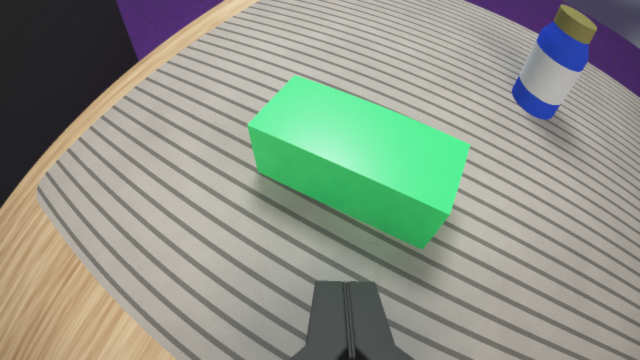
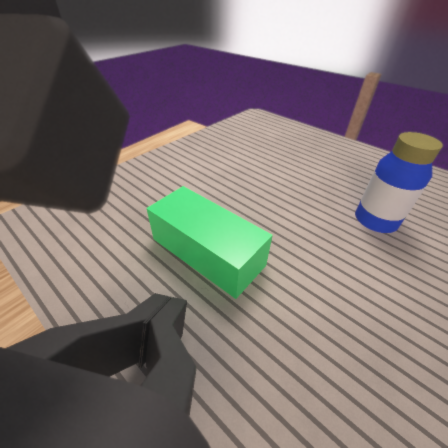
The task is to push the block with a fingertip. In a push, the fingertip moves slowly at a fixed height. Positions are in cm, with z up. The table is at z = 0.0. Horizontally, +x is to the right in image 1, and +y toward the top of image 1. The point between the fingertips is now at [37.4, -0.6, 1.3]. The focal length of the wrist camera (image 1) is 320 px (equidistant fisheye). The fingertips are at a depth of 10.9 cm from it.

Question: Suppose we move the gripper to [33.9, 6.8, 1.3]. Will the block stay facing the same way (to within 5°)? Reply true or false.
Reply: false

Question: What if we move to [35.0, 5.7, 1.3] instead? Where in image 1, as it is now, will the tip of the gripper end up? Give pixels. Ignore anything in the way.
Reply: [285, 164]

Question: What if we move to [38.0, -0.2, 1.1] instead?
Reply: [359, 297]

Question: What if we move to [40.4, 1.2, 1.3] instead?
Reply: [416, 257]

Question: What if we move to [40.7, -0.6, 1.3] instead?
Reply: [429, 301]
